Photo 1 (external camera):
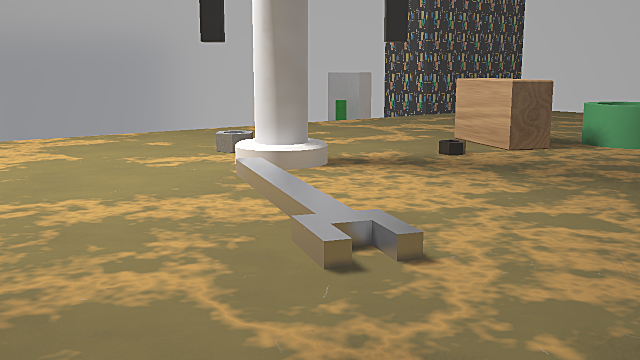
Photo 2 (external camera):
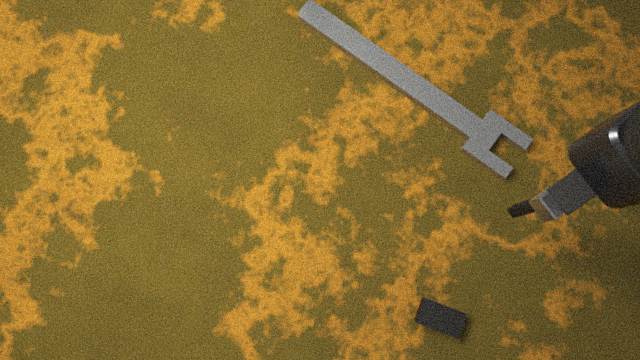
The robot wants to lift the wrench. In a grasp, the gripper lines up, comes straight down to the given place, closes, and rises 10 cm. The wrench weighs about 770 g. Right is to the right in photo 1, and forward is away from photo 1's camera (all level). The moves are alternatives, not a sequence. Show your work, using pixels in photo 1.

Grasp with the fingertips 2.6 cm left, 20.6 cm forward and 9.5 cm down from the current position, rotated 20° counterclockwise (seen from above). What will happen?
Open fingertips: (234, 185) and (316, 180)
Their height above the table: 0.7 cm
Way in: clear.
The fingers overlap it by 0.7 cm from their tips.
Width at the pads: 2.2 cm
Once gripped, the pads press on it head-on.
Weight: about 770 g
Center of mass: (297, 198), 6.1 cm horizontally from the middle of where it's gripped
That's more twist than the pads can resist.
Answer: It swings in the fingers, since they grip too far from its center of mass.

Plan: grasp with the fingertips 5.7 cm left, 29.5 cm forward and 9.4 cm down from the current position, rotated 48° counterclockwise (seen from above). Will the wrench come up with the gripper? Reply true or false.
Open fingertips: (220, 167) and (274, 159)
Their height above the table: 0.8 cm
Way in: clear.
The fingers overlap it by 0.6 cm from their tips.
They meet a corner or a slope.
That's too steep for friction to hold.
Answer: false
